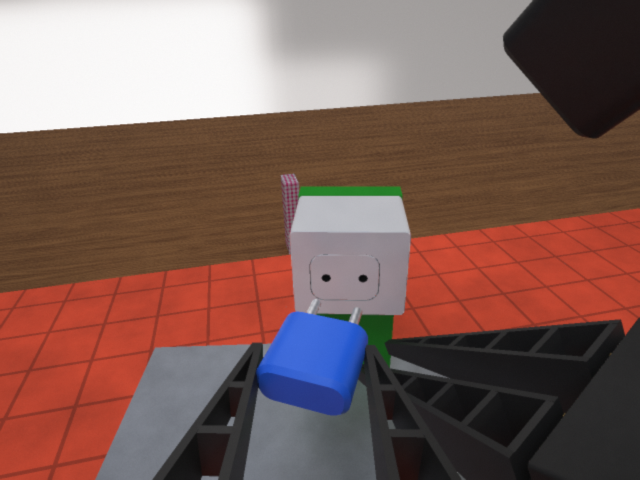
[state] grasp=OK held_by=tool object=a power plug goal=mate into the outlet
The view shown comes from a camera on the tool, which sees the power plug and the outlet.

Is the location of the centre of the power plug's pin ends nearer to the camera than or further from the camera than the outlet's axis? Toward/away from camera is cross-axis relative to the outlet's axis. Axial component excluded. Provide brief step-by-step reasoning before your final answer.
Tip at (337, 306), outlet at (344, 278)
Gap along the axis ≈ 29.9 mm
Pushed straight in, it lands at (338, 269)
Its miss has a component of 8.3 px nearer to the camera
Scale that way ≈ 1.62 px/mm
Offset = 8.3 / 1.62 = 5.1 mm
=> Nearer

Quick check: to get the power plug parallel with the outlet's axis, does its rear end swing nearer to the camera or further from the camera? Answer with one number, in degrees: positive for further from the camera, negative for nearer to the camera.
0

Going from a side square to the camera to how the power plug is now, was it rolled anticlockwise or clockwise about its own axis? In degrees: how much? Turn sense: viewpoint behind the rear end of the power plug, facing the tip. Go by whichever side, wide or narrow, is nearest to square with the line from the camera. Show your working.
Across its tip, its midline runs from (312, 301) to (362, 311)
Square to the camera, that would run from (313, 296) to (361, 316)
So it's rolled about 16° anticlockwise
=> 16° anticlockwise

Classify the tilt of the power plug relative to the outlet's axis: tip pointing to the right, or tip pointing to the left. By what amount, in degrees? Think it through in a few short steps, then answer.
Tip at (337, 306)
50 mm back along its center line: (301, 392)
If it were straight, that would be at (332, 396)
The difference has a component of 32.2 px to the left
At about 2.86 px/mm, that's 32.2 / 2.86 = 11.3 mm
Its rear end leans asin(11.3 / 50) = 13° that way, so its tip points to the right
=> 13° right

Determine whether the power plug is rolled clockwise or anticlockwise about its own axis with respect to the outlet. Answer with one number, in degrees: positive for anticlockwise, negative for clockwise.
-3

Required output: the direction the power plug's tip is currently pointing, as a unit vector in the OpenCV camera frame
[0.29, -0.47, 0.83]
